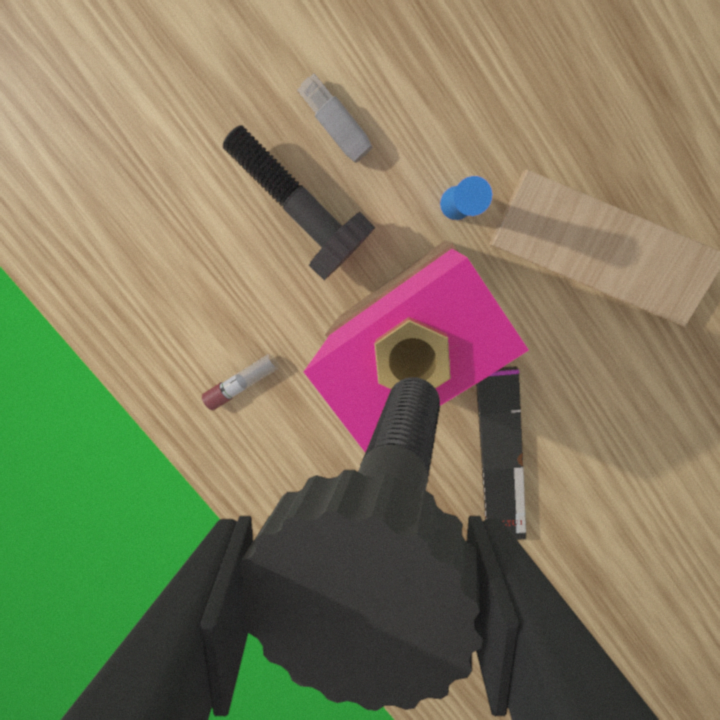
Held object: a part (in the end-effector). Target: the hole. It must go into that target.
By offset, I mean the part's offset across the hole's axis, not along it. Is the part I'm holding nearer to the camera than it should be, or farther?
It's farther than it should be.

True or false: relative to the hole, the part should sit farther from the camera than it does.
False

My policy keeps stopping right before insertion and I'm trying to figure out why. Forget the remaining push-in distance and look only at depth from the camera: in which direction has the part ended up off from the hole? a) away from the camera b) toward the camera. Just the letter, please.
a

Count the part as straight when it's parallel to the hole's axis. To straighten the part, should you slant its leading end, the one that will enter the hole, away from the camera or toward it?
away

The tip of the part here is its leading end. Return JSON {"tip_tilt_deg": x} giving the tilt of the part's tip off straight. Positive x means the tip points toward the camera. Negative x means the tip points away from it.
{"tip_tilt_deg": 4}

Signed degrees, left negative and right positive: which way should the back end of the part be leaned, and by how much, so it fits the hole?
+7°
